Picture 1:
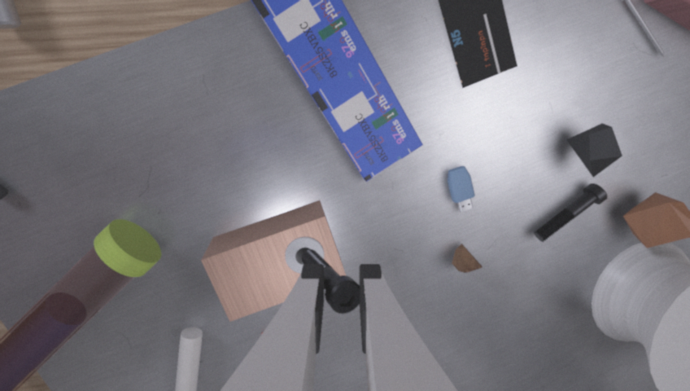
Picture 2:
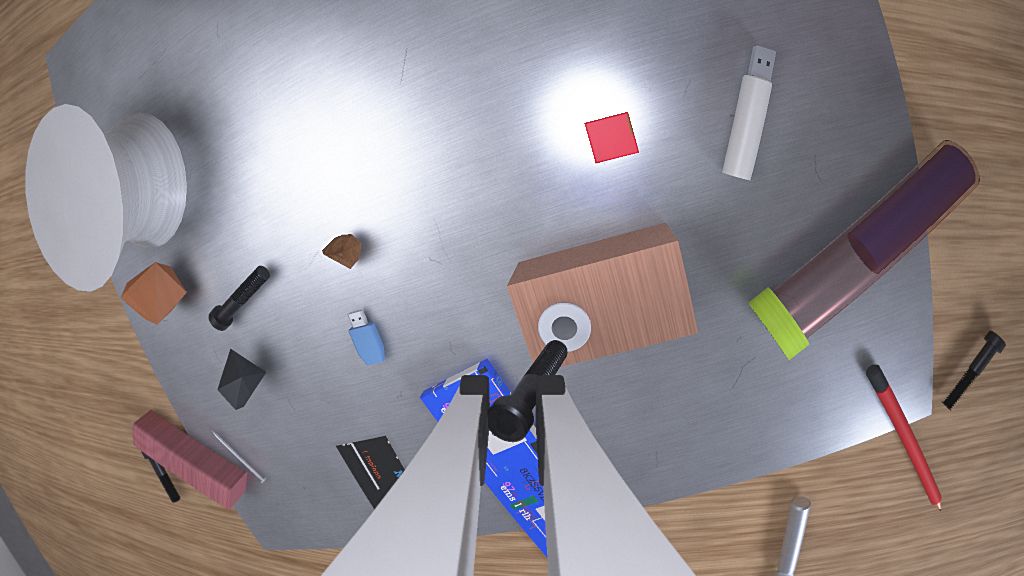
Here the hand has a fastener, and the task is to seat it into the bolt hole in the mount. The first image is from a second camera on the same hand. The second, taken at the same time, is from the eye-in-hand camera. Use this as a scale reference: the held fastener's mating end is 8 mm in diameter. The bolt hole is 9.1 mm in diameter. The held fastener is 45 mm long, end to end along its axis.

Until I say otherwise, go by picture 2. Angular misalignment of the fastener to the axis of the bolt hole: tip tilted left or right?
right

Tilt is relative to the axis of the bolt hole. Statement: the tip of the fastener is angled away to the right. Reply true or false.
true

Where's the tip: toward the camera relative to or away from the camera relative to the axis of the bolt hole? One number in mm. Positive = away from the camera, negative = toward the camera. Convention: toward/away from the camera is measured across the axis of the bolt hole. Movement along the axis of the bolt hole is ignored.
3.8

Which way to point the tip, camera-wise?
Away from the camera.

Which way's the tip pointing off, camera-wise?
Toward the camera.
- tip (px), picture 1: [309, 257]
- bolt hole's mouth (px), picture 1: [304, 256]
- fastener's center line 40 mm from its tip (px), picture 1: [341, 292]
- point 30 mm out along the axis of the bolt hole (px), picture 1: [307, 285]
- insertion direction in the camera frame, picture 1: [-0.14, -0.25, 0.96]
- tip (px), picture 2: [557, 349]
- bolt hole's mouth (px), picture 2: [564, 328]
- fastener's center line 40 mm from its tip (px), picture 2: [511, 415]
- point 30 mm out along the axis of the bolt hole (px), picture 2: [558, 367]
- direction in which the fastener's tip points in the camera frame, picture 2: [0.37, -0.35, 0.86]
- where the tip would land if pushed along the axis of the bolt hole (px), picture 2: [559, 337]
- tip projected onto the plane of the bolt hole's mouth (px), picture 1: [308, 248]
